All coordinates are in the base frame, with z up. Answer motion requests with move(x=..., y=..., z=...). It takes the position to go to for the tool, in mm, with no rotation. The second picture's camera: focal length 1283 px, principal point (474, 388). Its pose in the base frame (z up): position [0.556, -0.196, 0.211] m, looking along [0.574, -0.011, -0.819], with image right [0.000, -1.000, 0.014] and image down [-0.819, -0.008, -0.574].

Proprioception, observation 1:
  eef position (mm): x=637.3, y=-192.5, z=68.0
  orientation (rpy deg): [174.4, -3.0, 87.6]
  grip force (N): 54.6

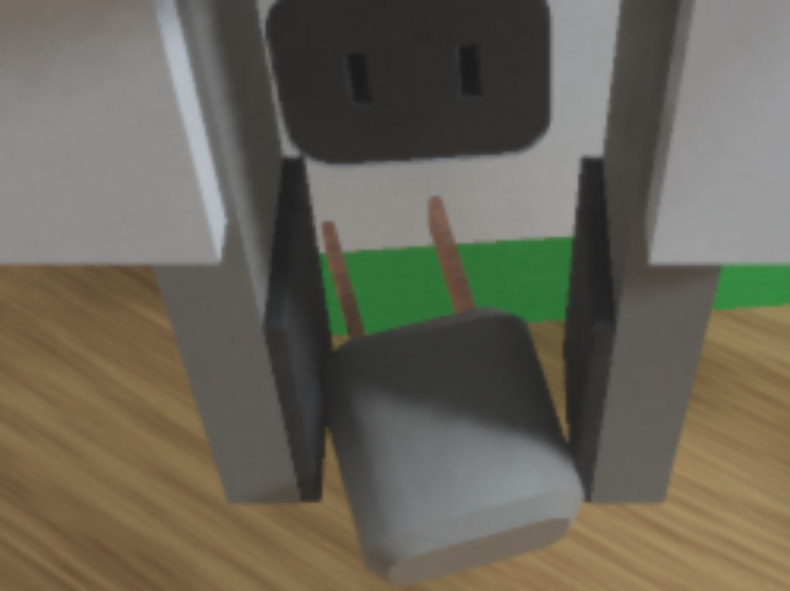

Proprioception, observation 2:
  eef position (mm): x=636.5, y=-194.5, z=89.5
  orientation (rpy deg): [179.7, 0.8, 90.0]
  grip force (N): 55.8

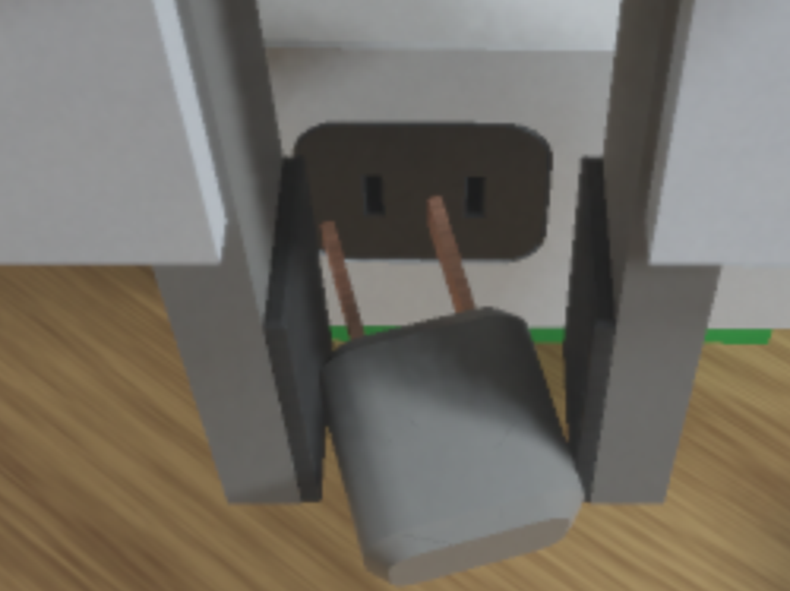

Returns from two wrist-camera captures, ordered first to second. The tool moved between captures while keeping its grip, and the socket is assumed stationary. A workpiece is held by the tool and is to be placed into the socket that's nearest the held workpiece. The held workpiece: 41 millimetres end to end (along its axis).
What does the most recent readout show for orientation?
[179.7, 0.8, 90.0]

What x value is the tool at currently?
636.5 mm

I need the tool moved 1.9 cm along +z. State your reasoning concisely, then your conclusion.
Now at x=636.5, y=-194.5, z=89.5
Move by x=0.0, y=0.0, z=19.0
x: 636.5 + 0.0 = 636.5
y: -194.5 + 0.0 = -194.5
z: 89.5 + 19.0 = 108.5
Answer: move(x=636.5, y=-194.5, z=108.5)

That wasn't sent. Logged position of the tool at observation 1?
x=637.3, y=-192.5, z=68.0
